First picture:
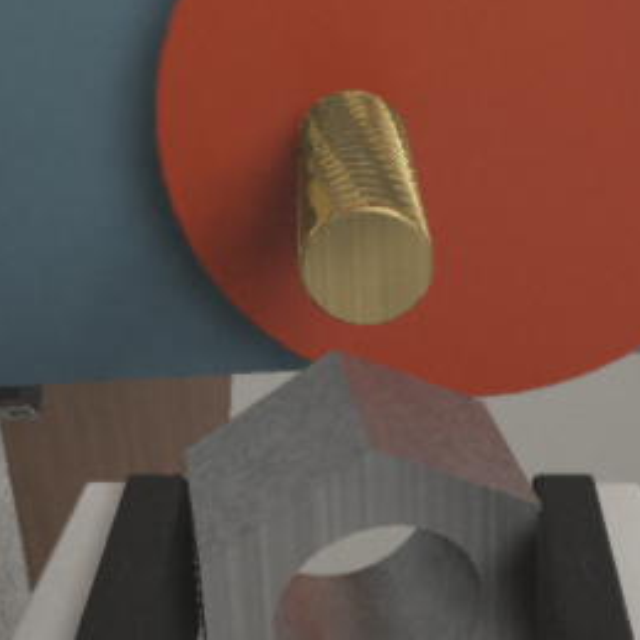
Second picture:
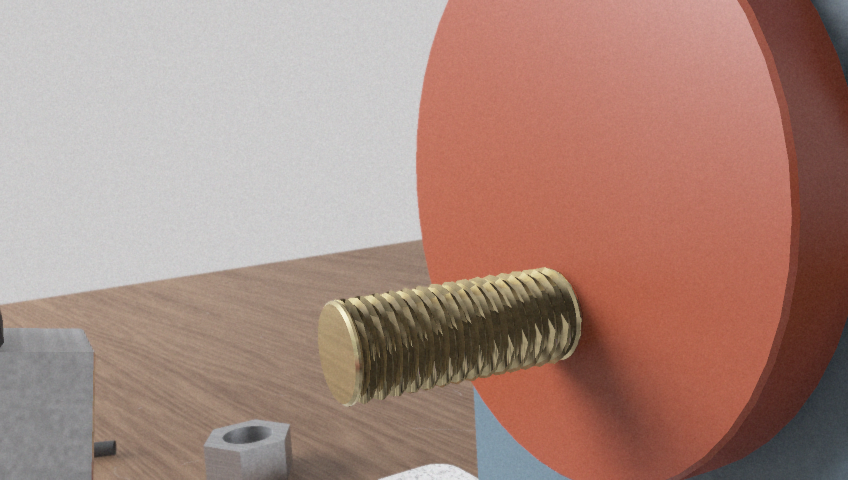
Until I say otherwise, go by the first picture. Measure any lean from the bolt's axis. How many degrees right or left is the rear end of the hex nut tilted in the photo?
10° right.
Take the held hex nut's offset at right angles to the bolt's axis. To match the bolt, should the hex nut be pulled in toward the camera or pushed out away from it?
Pulled in
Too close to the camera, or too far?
Too far.
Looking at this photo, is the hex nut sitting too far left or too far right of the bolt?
It's sitting too far left.
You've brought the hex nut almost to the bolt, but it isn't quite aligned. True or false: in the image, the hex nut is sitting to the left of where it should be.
True
